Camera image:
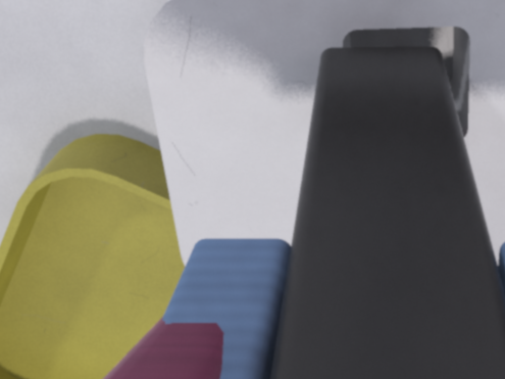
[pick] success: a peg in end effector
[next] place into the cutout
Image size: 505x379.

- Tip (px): (381, 103)
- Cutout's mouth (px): (407, 88)
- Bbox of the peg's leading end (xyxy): [319, 46, 442, 155]
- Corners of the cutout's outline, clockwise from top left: (341, 30), (470, 25), (467, 142), (348, 146)
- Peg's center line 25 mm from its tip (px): (385, 183)
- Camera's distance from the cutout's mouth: 11.6 cm
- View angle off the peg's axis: 25 degrees
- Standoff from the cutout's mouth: 2.4 mm
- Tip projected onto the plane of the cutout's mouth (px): (381, 97)
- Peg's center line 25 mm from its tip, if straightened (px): (383, 177)
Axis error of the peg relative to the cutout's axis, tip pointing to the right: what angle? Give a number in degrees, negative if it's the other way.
-1
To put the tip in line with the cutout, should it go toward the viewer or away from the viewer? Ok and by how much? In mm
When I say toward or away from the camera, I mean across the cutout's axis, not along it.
1.3 mm toward
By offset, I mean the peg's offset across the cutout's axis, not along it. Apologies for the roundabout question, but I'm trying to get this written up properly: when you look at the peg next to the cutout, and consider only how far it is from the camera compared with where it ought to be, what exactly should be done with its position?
Move it closer to the camera
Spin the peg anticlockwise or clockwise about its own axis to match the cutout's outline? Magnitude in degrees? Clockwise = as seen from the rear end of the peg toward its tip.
1 degree anticlockwise
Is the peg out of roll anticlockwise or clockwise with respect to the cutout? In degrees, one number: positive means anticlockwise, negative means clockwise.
-1
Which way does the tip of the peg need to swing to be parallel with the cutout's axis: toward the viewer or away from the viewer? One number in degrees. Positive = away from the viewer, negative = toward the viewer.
2
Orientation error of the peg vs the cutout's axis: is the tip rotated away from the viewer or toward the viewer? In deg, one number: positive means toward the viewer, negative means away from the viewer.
2
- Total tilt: 2 degrees
